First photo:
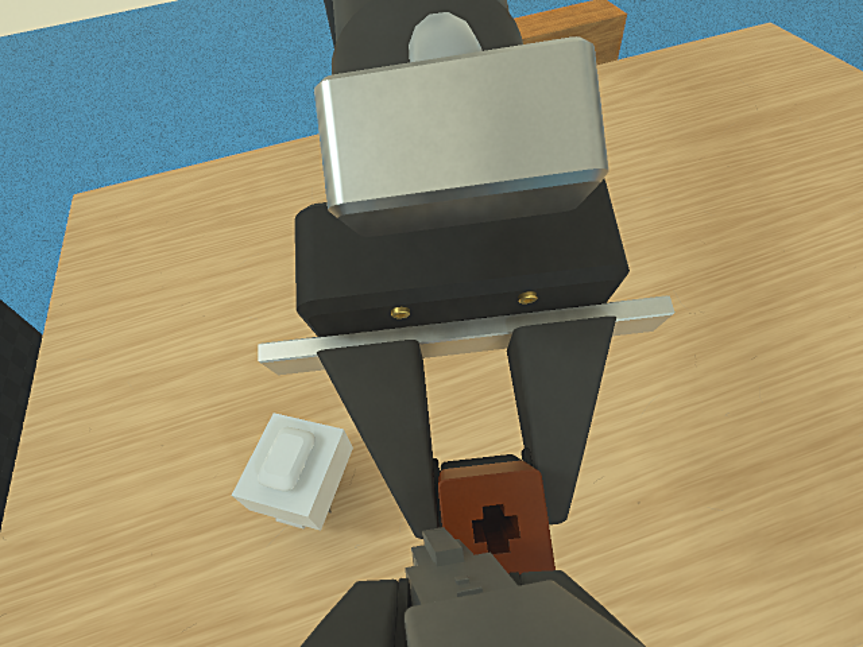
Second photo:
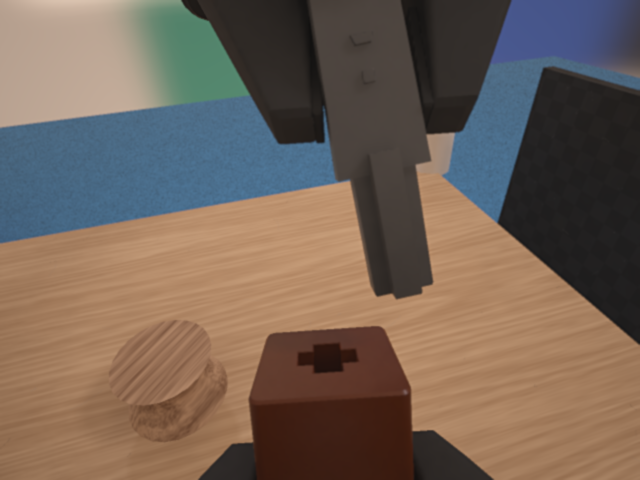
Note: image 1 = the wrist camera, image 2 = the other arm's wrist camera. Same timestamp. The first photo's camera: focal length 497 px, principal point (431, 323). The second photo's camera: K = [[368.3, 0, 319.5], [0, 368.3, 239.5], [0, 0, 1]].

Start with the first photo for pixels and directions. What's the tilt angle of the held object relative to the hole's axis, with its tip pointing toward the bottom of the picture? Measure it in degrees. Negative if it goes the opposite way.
+4
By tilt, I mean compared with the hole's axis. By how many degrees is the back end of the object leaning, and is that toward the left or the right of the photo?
8°, toward the right.
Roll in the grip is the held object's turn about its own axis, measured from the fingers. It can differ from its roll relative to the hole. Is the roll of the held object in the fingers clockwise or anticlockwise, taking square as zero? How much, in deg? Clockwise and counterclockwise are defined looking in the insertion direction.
5° anticlockwise
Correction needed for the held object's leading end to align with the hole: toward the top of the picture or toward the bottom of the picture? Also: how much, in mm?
2 mm up
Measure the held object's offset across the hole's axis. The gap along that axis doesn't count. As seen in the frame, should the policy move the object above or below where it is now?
Above
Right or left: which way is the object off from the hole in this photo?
It's off to the left.
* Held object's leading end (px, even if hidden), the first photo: (436, 554)
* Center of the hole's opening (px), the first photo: (496, 529)
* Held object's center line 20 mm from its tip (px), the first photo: (451, 578)
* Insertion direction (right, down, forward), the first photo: [0.03, 0.17, 0.98]
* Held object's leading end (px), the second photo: (401, 286)
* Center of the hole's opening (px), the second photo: (327, 356)
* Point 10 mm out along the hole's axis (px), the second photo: (323, 301)
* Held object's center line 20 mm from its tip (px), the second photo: (380, 169)
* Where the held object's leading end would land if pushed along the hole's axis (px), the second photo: (403, 349)
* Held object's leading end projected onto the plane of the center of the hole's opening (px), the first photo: (437, 539)
